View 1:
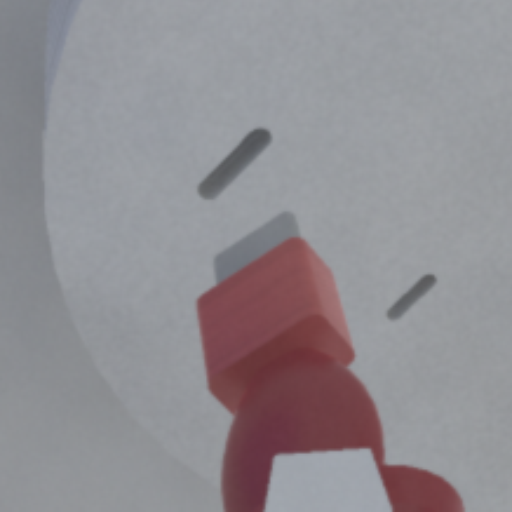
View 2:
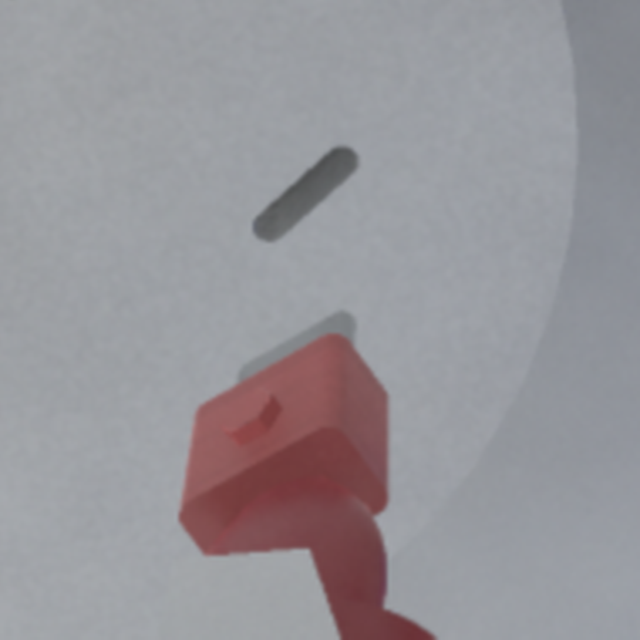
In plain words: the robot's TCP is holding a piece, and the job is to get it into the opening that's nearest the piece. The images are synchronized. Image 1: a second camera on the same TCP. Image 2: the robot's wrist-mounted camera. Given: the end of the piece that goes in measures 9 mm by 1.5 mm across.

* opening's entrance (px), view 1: [234, 164]
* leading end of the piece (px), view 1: [253, 238]
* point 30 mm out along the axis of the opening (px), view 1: [269, 346]
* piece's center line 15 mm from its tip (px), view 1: [276, 347]
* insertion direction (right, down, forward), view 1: [-0.14, -0.37, 0.92]
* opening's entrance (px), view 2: [305, 194]
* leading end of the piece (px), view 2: [296, 346]
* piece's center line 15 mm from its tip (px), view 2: [285, 478]
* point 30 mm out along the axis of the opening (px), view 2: [294, 450]
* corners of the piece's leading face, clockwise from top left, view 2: [237, 368], [344, 307], [356, 324], [249, 384]
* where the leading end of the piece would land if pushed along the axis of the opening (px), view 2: [302, 216]
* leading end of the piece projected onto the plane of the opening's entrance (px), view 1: [236, 148]

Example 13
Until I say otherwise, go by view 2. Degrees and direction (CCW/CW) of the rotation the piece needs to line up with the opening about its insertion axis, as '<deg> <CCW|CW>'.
12 CCW

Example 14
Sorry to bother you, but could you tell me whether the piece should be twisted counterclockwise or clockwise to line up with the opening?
Counterclockwise

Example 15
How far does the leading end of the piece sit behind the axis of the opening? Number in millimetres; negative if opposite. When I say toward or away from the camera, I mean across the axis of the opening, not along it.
1.8

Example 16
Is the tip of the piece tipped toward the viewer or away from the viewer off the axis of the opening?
away

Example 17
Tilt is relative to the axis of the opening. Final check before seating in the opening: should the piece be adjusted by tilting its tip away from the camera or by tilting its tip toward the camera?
It should be adjusted by tilting its tip 3° toward the camera.

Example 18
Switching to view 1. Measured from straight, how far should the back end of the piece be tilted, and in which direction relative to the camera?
3°, toward the camera
